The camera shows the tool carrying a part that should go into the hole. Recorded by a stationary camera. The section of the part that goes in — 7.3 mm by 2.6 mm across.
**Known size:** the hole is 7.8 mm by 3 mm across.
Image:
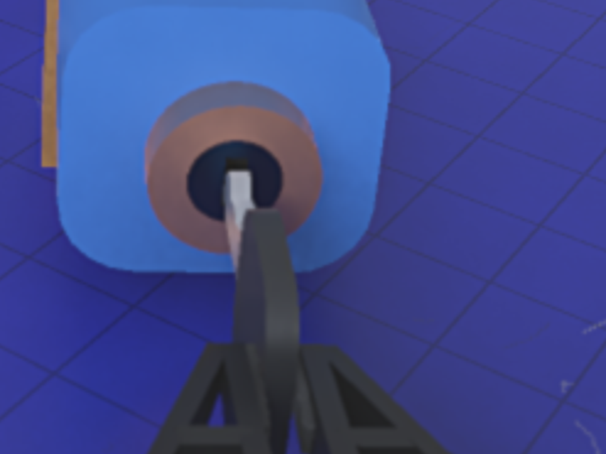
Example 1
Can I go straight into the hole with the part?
Yes. It's lined up and straight, so push it straight in.
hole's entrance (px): (234, 181)
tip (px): (234, 182)
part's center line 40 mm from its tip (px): (270, 373)
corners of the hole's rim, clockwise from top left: (225, 157), (248, 157), (243, 206), (221, 205)
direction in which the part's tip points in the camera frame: [-0.03, -0.45, 0.89]
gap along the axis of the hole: 0.2 mm
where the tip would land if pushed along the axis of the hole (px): (234, 182)
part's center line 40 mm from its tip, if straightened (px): (269, 372)
